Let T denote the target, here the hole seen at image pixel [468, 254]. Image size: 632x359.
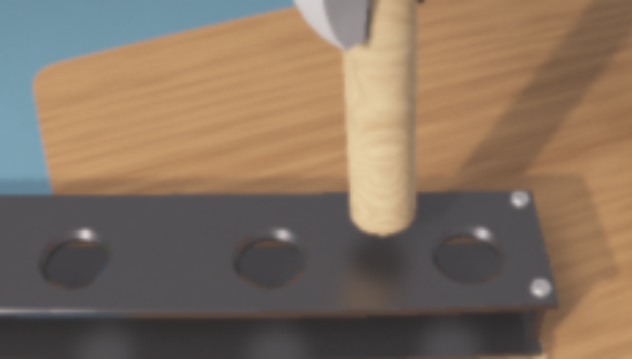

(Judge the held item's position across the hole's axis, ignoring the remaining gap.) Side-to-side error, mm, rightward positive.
-29.4 mm
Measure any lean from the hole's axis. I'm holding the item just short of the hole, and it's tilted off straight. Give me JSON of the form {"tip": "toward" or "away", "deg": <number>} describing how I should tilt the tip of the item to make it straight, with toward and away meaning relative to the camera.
{"tip": "away", "deg": 2.9}
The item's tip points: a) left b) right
b
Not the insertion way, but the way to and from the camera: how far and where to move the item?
2.4 mm closer to the camera
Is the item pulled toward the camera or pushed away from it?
pushed
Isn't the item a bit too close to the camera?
No
